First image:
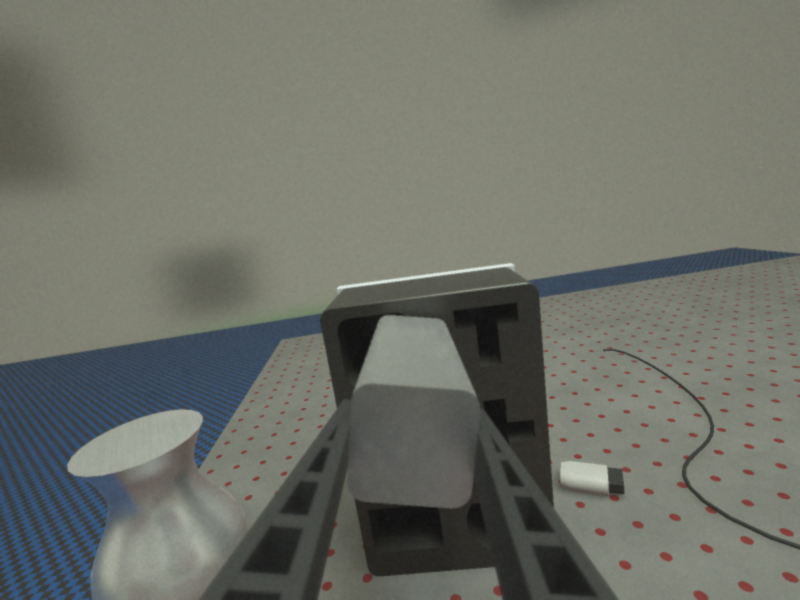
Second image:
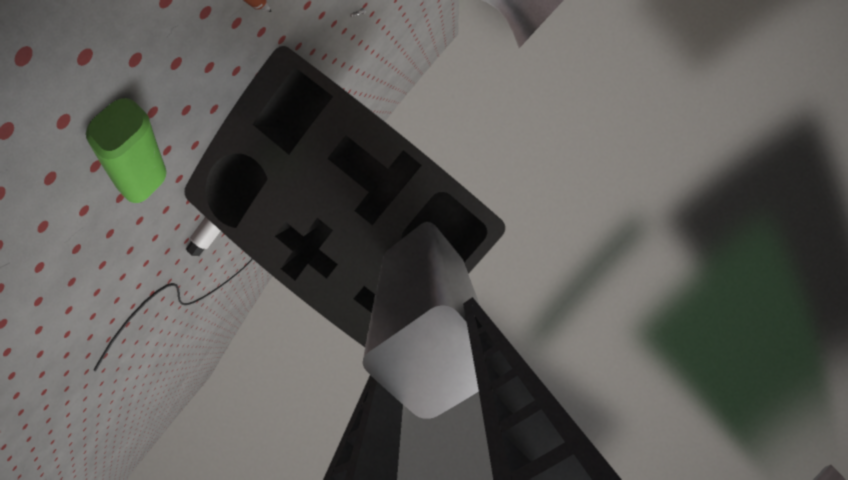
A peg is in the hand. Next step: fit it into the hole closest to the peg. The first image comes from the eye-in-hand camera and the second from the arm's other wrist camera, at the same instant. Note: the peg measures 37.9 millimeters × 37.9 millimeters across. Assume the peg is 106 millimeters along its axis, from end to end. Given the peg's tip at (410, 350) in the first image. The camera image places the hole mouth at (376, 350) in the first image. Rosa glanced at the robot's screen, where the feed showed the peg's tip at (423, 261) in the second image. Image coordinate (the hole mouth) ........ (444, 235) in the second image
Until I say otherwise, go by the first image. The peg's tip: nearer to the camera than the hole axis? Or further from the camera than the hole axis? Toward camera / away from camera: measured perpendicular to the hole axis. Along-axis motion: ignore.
nearer
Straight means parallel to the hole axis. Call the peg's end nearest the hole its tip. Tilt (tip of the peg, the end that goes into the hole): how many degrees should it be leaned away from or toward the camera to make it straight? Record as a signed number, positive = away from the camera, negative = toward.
-5°
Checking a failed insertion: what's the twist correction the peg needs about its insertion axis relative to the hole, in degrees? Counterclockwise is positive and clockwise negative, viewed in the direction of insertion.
12°
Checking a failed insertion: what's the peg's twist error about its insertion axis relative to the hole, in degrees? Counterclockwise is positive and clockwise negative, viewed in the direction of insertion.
-12°
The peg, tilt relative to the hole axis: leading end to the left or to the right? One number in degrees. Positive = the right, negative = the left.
0
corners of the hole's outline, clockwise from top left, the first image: (335, 320), (407, 310), (417, 379), (347, 387)
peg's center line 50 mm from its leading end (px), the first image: (411, 382)
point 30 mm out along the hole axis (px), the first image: (371, 371)
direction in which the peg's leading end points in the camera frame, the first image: [0.02, -0.15, 0.99]
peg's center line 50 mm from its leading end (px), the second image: (427, 298)
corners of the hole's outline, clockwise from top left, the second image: (440, 186), (492, 230), (448, 280), (396, 239)
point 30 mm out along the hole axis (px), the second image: (447, 246)
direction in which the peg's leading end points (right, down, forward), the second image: [-0.03, -0.28, 0.96]
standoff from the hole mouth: 6 mm
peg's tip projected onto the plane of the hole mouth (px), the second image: (423, 258)
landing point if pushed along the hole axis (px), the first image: (410, 346)
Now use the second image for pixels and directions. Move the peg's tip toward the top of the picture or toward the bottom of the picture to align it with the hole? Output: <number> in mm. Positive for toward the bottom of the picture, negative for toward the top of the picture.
-15
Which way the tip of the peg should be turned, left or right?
It should be turned to the right.
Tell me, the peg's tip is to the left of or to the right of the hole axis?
left
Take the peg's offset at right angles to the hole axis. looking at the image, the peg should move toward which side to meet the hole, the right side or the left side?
the right side
